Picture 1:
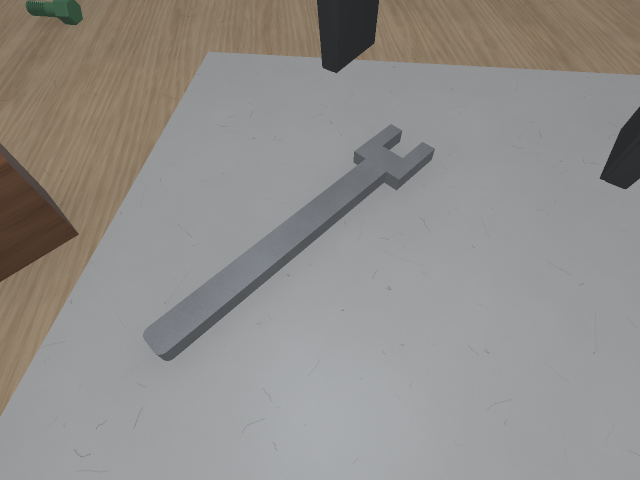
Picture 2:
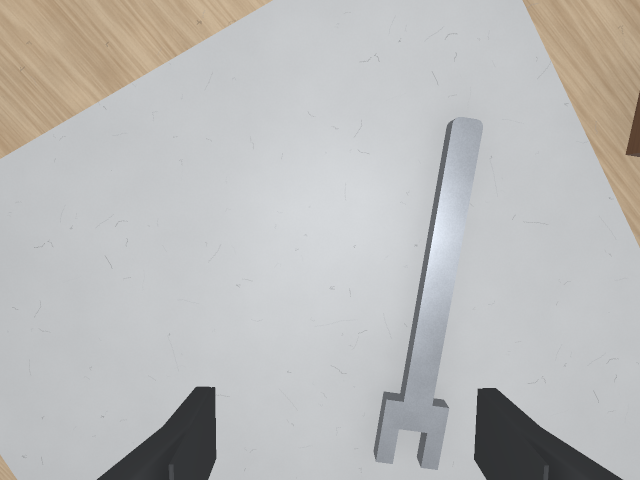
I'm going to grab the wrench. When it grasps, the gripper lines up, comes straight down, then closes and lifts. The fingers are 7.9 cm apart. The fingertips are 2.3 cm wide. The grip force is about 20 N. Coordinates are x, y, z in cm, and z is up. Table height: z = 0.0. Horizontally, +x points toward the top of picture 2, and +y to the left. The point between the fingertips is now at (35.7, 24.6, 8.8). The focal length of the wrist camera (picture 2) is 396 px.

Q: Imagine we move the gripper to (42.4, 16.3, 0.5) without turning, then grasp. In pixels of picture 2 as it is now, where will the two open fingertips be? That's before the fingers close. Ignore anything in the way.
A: (421, 201) and (578, 203)

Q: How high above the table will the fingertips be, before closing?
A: 0.5 cm

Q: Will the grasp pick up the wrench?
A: Yes.
